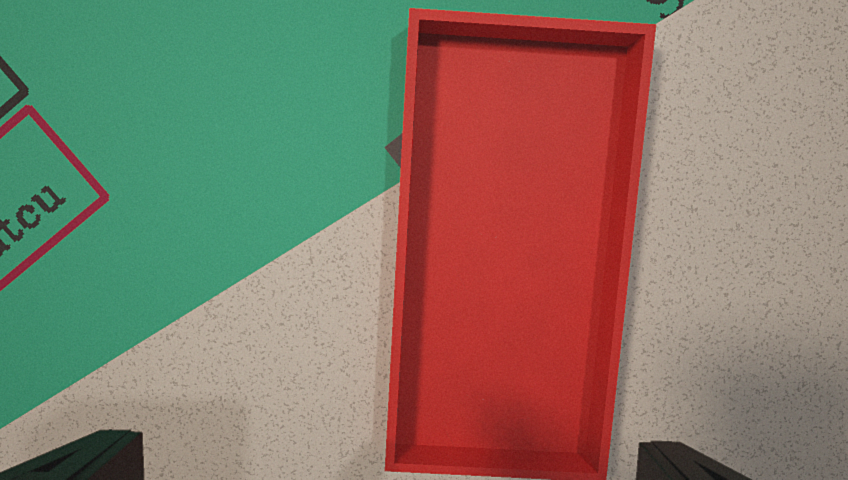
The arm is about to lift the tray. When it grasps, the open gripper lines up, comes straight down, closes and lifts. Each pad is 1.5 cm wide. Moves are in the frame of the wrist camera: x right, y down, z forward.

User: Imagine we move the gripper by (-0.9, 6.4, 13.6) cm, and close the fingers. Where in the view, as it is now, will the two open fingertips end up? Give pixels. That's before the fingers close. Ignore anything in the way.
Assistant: (307, 460) and (478, 463)

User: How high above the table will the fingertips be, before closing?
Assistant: 0.7 cm

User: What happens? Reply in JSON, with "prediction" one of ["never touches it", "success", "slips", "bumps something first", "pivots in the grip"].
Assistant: {"prediction": "bumps something first"}

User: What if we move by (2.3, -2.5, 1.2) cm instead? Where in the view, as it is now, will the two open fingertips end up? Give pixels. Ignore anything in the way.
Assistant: (306, 309) and (723, 320)

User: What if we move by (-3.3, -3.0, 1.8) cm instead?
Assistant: (35, 277) and (430, 287)

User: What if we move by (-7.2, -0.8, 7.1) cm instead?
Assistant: (57, 332) and (307, 338)

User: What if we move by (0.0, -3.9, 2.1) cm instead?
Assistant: (208, 233) and (587, 243)

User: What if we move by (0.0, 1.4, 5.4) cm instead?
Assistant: (264, 425) and (545, 431)
